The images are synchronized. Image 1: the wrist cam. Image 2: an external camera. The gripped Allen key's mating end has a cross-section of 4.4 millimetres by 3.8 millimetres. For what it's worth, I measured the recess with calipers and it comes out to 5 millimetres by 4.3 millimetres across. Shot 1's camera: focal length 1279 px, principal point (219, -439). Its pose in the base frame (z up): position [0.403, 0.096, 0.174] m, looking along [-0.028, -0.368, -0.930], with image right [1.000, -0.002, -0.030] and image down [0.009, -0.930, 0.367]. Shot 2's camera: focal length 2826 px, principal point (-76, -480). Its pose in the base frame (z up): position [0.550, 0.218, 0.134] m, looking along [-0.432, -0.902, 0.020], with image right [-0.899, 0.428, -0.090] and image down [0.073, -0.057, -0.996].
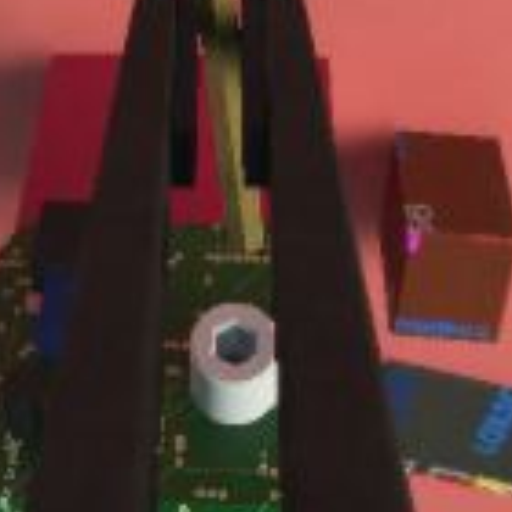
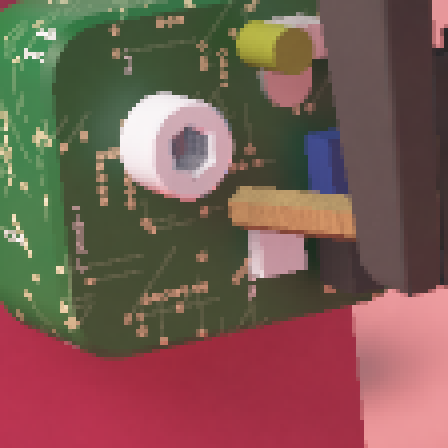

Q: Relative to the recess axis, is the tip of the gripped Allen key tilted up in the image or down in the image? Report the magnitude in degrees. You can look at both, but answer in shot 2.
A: 7° down
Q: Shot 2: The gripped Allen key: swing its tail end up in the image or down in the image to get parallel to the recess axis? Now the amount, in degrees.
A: 7° down
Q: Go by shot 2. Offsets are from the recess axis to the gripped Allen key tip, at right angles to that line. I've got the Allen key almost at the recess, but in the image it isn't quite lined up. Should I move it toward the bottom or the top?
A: top
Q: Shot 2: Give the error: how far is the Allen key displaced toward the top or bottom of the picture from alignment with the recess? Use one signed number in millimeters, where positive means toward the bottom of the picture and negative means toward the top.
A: +4.1 mm
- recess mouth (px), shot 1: (234, 341)
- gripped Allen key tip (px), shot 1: (246, 239)
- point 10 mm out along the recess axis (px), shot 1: (234, 278)
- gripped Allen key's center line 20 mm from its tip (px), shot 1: (230, 117)
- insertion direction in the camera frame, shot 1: [0.00, 0.93, 0.37]
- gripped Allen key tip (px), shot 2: (243, 207)
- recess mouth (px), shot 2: (192, 150)
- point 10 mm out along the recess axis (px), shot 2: (243, 164)
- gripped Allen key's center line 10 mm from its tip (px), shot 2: (304, 213)
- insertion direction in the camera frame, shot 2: [-0.43, 0.06, 0.90]
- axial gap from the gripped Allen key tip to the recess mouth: 11.4 mm
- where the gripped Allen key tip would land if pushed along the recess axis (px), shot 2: (185, 190)
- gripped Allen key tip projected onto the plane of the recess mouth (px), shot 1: (246, 310)
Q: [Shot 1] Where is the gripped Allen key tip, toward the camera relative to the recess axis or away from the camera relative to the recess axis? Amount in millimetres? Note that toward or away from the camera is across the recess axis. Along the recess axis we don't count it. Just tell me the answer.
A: 3.9 mm away
